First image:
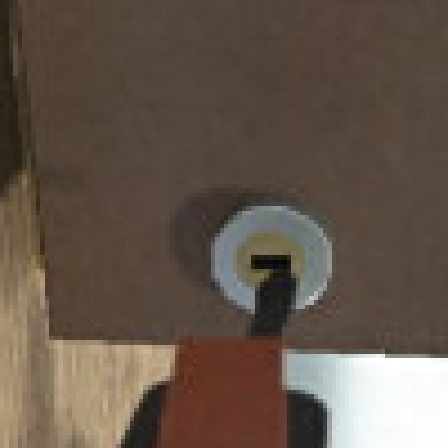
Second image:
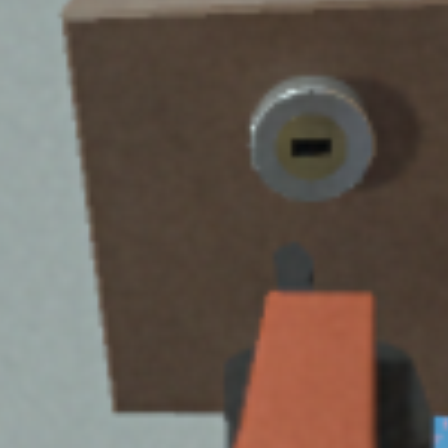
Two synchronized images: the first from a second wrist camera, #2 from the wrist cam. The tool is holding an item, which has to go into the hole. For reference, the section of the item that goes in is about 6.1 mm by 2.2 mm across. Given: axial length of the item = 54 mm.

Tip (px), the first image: (281,274)
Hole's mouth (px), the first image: (270,262)
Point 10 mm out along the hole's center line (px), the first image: (266,290)
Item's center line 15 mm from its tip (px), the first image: (263,326)
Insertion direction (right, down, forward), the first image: [0.21, -0.49, 0.85]
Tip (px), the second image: (292,249)
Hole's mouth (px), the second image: (311,147)
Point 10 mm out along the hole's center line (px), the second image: (311,172)
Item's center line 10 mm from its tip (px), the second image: (298,279)
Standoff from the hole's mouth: 20.2 mm
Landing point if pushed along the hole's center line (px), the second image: (295,193)
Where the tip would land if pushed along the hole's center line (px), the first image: (288,218)

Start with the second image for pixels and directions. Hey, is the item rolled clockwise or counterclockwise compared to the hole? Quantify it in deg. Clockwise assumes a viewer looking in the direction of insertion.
Hard to tell from this view: probably between 17 degrees clockwise and 14 degrees counterclockwise. I'd look again from closer, or from another side.

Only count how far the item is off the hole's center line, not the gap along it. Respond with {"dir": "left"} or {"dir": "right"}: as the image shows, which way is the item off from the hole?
{"dir": "left"}

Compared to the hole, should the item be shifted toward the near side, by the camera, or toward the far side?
Toward the near side, 8.5 mm.

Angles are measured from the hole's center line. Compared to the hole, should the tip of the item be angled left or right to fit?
Right.
